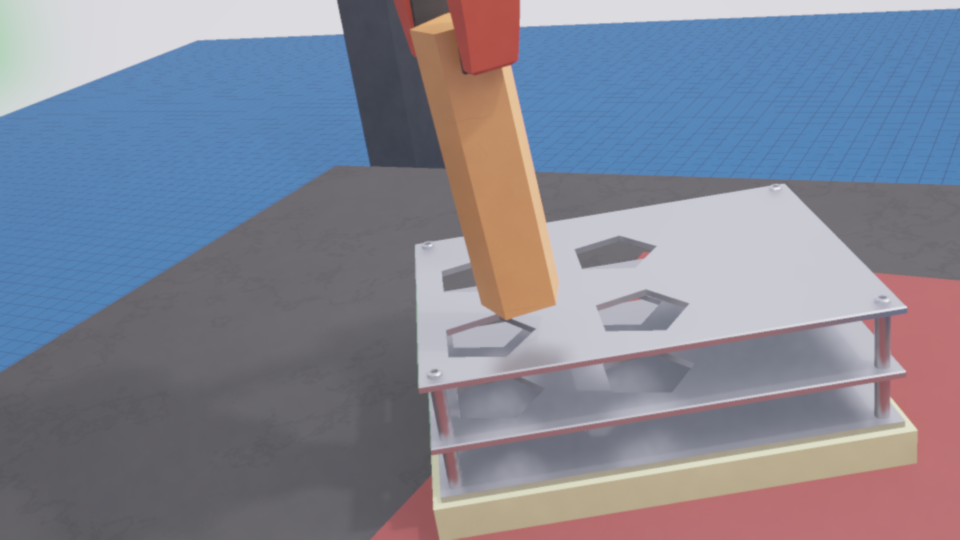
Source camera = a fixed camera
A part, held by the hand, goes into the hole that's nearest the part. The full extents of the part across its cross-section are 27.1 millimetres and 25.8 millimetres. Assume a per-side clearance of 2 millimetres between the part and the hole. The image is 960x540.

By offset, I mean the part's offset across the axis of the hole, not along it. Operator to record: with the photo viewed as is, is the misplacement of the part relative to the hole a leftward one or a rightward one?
Rightward
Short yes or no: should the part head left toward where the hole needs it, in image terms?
Yes
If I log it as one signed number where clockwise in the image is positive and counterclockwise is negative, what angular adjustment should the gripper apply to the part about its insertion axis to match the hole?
25°
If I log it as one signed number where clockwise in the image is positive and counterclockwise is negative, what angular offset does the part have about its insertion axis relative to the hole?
-25°
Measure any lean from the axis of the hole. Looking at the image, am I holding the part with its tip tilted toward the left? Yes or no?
No
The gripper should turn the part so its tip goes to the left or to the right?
So the tip goes to the left.
